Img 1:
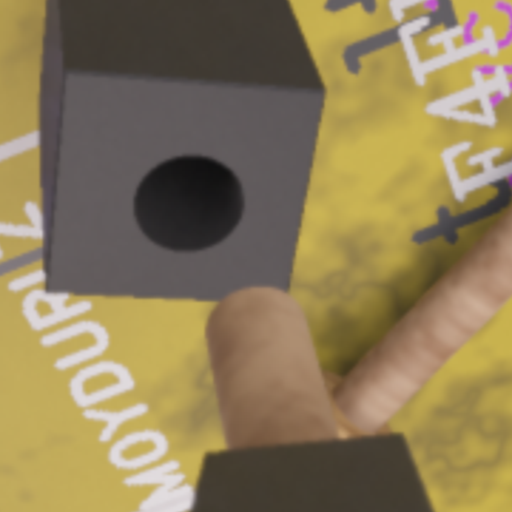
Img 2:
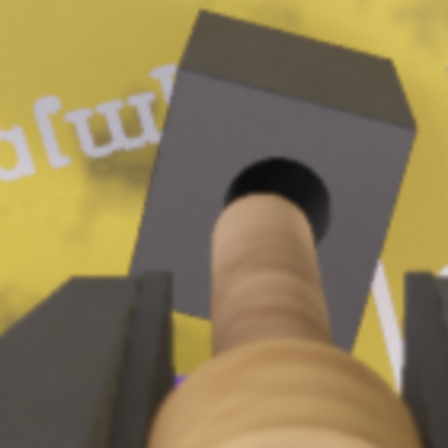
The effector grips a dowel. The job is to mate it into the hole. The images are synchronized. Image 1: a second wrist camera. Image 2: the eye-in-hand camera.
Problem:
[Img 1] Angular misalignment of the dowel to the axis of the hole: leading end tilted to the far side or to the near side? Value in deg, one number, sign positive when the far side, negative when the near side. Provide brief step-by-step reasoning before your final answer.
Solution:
Leading end at [255, 328]
10 mm back along its center line: [271, 395]
If it were straight, that would be at [270, 392]
The difference has a component of 3.6 px to the far side
At about 8.86 px/mm, that's 3.6 / 8.86 = 0.4 mm
Its back end leans asin(0.4 / 10) = 2° that way, so its leading end points to the near side
=> -2
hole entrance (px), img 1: [189, 204]
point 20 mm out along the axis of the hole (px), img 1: [209, 304]
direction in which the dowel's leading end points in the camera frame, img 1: [-0.16, -0.57, 0.80]
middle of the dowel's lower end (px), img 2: [262, 242]
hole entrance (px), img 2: [277, 210]
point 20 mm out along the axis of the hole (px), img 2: [276, 259]
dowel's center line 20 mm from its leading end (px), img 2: [268, 305]
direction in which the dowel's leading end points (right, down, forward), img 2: [-0.04, -0.31, 0.95]
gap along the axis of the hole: 27.1 mm
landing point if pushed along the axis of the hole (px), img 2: [265, 178]
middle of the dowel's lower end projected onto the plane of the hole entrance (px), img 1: [221, 188]

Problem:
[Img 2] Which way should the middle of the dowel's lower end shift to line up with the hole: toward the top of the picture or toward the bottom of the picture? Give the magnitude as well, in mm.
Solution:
3.7 mm down
